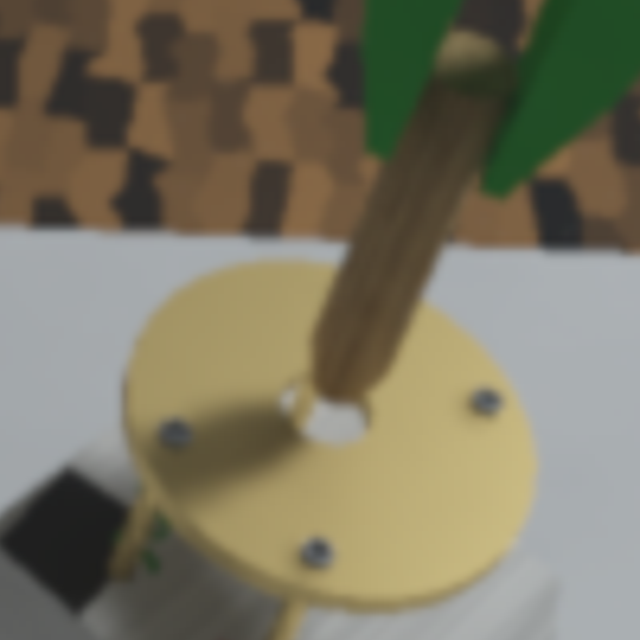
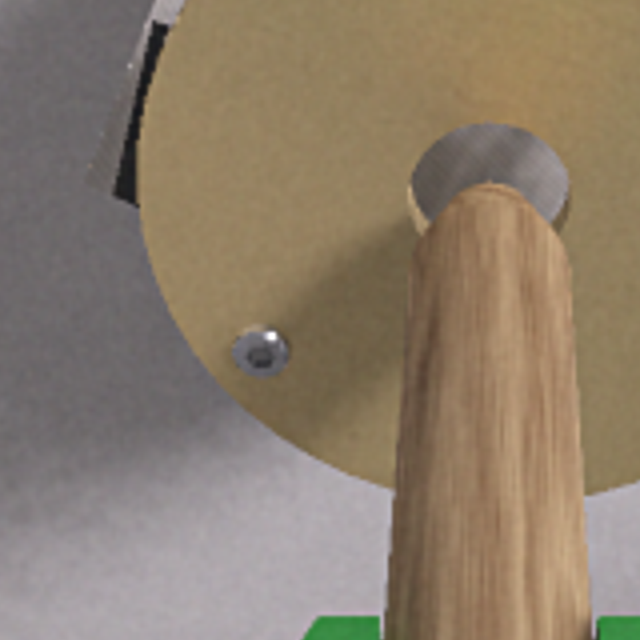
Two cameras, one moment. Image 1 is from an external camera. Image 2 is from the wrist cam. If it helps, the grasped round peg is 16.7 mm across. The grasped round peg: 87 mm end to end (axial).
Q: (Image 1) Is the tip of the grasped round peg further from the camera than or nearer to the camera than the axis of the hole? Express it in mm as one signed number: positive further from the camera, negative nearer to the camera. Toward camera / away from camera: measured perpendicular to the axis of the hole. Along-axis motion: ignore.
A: 0.1
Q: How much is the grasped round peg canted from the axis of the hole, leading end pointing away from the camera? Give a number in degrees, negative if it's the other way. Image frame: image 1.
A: 0
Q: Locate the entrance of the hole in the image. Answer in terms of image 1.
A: (327, 406)
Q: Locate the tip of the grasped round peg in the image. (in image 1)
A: (336, 386)
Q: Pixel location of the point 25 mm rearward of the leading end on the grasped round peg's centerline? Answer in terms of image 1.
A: (373, 299)
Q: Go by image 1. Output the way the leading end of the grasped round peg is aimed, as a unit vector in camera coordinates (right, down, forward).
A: [-0.25, 0.76, 0.60]
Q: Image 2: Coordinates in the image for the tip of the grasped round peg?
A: (489, 226)
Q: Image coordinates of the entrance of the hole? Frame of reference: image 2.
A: (489, 199)
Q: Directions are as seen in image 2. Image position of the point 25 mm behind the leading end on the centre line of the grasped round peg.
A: (489, 356)
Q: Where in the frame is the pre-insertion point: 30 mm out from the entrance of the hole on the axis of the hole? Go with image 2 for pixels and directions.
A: (488, 351)
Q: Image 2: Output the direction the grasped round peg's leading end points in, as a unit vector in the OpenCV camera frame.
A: [0.01, -0.69, 0.72]
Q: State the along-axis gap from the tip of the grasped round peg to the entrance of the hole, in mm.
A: 6.0
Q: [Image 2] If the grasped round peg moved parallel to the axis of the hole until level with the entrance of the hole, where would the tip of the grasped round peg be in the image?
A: (489, 198)
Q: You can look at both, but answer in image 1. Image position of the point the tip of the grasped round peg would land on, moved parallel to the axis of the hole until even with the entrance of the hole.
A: (328, 406)
